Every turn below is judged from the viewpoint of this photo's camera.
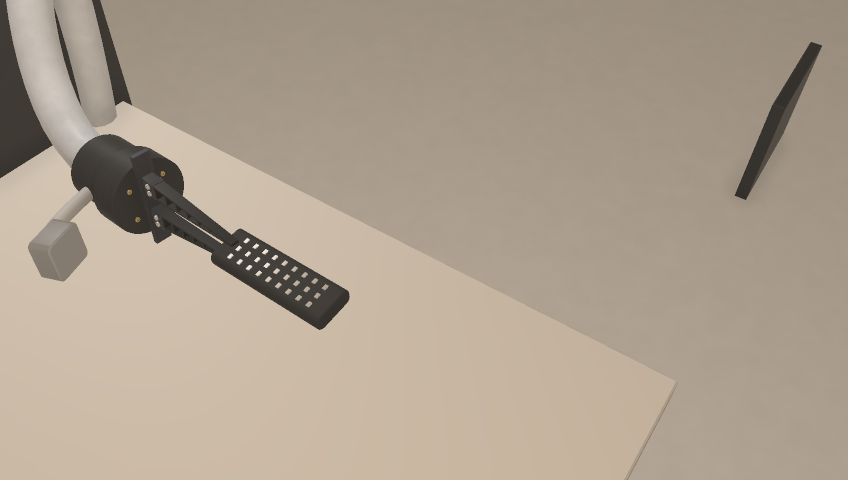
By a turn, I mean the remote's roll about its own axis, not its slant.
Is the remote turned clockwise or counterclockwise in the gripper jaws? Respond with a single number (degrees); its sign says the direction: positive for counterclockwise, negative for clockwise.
+12
